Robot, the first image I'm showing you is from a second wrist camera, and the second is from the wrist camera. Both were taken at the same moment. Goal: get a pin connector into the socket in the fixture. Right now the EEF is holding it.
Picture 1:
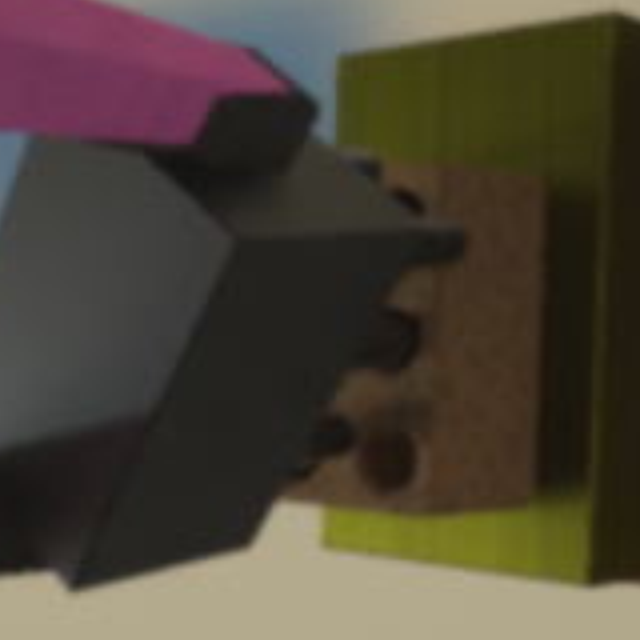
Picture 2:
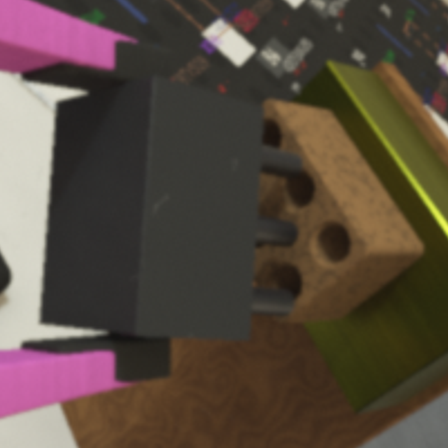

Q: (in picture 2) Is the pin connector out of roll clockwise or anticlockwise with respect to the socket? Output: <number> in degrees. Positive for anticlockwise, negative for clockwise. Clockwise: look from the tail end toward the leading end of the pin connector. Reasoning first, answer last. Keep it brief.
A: Across its leading end, its midline runs from (257, 310) to (266, 160)
Matched to the socket, that would run from (293, 297) to (232, 177)
So it's rolled about 36° clockwise
Answer: -36

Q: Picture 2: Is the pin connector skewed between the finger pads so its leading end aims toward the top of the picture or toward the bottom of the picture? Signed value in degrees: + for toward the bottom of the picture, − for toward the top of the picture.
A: 5

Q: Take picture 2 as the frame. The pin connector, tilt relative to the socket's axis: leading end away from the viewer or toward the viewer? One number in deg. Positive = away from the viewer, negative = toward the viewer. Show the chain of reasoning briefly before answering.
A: Leading end at (261, 235)
30 mm back along its center line: (134, 214)
If it were straight, that would be at (141, 232)
The difference has a component of 8.2 px away from the viewer
At about 4.37 px/mm, that's 8.2 / 4.37 = 1.9 mm
Its tail end leans asin(1.9 / 30) = 4° that way, so its leading end points toward the viewer
Answer: -4

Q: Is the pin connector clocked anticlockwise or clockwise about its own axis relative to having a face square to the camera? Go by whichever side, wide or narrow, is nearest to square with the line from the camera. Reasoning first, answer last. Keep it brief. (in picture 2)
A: Across its leading end, its midline runs from (257, 310) to (266, 160)
Square to the camera, that would run from (249, 309) to (274, 159)
So it's rolled about 8° anticlockwise
Answer: Anticlockwise

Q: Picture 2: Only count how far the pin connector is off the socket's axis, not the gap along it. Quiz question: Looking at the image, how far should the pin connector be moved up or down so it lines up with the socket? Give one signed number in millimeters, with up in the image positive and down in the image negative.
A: +4.4 mm

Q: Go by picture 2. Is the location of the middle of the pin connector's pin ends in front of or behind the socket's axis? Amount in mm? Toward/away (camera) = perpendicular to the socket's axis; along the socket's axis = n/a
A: 0.3 mm behind
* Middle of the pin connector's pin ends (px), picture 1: (350, 306)
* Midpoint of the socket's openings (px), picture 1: (343, 338)
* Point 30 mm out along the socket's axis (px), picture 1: (133, 330)
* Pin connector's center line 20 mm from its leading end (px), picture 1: (212, 321)
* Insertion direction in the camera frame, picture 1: [0.75, 0.00, 0.66]
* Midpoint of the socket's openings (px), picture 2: (274, 211)
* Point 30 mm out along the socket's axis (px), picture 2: (156, 204)
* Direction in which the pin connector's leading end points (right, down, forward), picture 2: [0.78, 0.09, 0.62]
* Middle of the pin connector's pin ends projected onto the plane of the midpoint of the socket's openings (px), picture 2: (271, 235)
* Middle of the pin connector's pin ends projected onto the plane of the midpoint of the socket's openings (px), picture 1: (367, 307)

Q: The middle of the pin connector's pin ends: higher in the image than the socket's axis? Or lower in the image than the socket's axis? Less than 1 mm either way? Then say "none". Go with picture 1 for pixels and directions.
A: Higher

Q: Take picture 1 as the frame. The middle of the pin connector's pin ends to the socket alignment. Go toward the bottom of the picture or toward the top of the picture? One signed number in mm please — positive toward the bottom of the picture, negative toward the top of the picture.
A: 3.4
